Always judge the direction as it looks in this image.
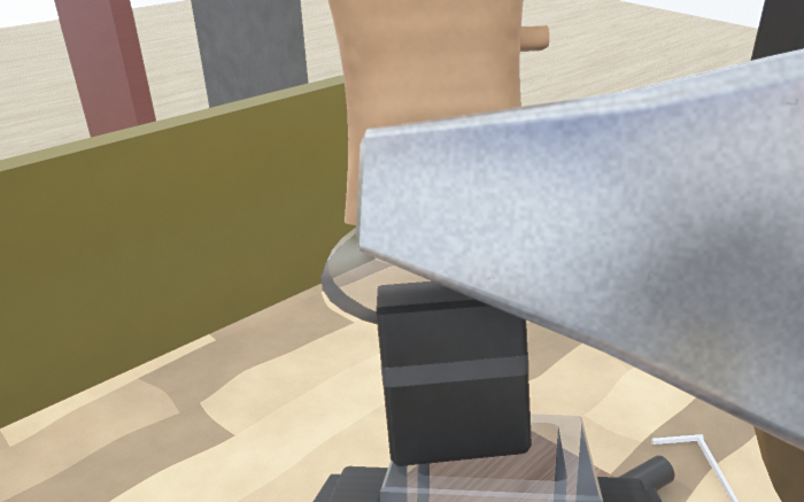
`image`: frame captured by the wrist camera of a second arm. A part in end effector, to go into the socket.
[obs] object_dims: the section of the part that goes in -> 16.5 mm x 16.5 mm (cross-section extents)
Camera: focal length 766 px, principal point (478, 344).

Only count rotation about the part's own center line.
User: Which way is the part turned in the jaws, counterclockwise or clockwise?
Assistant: counterclockwise
